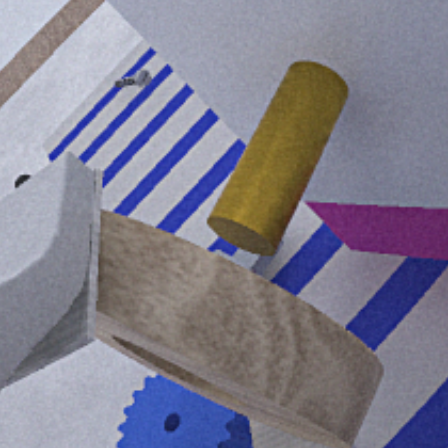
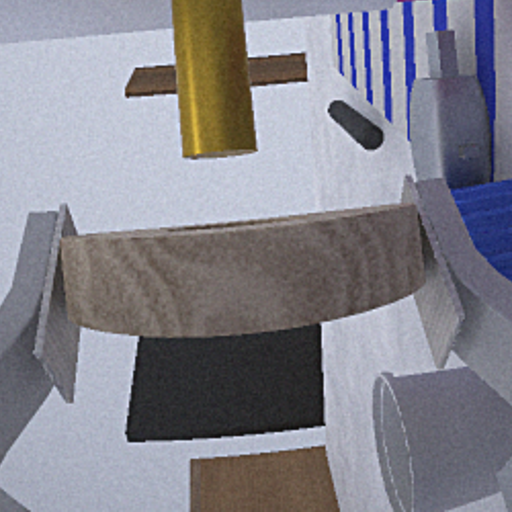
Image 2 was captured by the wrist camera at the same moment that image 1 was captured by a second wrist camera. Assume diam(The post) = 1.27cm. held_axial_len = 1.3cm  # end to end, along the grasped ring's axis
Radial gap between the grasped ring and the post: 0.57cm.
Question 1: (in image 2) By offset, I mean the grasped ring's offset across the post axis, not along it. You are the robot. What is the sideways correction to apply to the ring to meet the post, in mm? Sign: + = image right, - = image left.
-1.9 mm
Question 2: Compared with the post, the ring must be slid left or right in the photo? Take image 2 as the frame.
Left
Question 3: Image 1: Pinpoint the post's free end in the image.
(240,236)
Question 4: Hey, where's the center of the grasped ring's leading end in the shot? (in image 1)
(214,304)
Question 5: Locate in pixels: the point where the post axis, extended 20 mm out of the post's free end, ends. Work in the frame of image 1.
(184,342)
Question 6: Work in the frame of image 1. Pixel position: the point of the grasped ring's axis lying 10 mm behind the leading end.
(186,357)
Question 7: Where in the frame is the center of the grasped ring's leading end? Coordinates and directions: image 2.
(238,224)
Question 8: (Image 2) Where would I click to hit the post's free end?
(220,154)
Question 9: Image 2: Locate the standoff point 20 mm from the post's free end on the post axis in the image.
(232,272)
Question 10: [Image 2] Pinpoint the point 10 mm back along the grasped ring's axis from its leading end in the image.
(244,282)
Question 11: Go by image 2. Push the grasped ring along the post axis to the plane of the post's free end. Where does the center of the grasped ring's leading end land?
(231,153)
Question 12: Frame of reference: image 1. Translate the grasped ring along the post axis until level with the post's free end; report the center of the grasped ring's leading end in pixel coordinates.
(247,242)
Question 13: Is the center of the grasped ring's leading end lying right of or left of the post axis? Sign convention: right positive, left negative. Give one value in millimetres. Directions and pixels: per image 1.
+1.4
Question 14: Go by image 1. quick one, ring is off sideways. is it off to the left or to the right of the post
to the right
